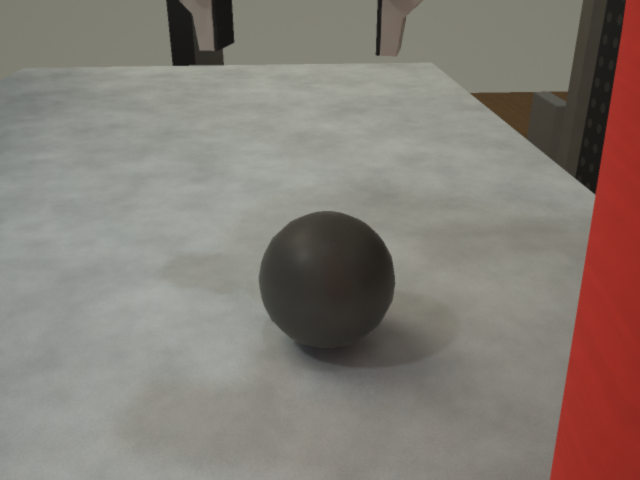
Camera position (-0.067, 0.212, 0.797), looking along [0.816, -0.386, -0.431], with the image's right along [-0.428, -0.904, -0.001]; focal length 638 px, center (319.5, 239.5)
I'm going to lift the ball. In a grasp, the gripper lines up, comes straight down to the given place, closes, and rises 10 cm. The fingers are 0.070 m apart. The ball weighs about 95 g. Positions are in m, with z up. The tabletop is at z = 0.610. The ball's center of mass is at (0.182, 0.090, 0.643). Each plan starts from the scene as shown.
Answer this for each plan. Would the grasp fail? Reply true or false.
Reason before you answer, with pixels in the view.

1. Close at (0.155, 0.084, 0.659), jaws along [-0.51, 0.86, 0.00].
Open fingertips: (322, 306) and (401, 244)
Their height above the table: 0.049 m
Way in: clear.
The fingers overlap it by 0.015 m from their tips.
They meet a corner or a slope.
That's too steep for friction to hold.
Answer: true

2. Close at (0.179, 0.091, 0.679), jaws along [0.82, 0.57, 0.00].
Open fingertips: (266, 200) and (397, 229)
Their height above the table: 0.069 m
Way in: clear.
Between the pads: nothing. They close 0.002 m short of it.
Answer: true
